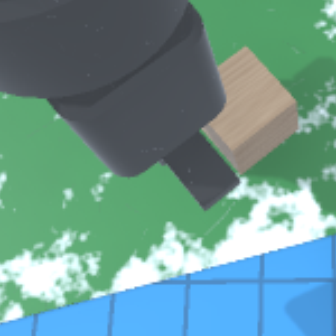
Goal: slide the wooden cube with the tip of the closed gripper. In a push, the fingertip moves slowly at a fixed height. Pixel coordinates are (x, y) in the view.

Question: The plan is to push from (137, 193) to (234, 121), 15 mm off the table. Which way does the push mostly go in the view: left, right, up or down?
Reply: right

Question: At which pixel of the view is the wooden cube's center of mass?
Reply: (243, 111)

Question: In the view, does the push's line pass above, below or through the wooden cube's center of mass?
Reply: Through it

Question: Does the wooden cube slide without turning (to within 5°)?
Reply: Yes
